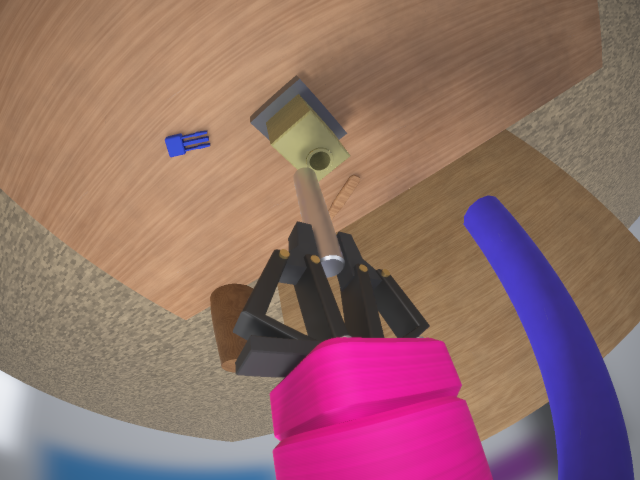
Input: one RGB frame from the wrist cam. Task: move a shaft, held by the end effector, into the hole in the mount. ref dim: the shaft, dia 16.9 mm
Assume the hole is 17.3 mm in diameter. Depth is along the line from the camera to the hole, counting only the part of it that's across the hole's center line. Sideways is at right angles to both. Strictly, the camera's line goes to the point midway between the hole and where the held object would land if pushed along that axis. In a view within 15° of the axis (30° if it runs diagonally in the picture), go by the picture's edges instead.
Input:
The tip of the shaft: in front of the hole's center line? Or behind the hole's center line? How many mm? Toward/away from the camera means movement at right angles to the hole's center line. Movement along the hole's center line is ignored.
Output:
In front, 7 mm
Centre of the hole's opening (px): (320, 161)
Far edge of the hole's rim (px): (323, 169)
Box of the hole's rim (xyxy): [309, 151, 330, 170]
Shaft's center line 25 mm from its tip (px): (309, 195)
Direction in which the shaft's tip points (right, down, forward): [-0.16, -0.67, 0.73]
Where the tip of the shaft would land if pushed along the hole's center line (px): (299, 162)
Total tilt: 3 deg
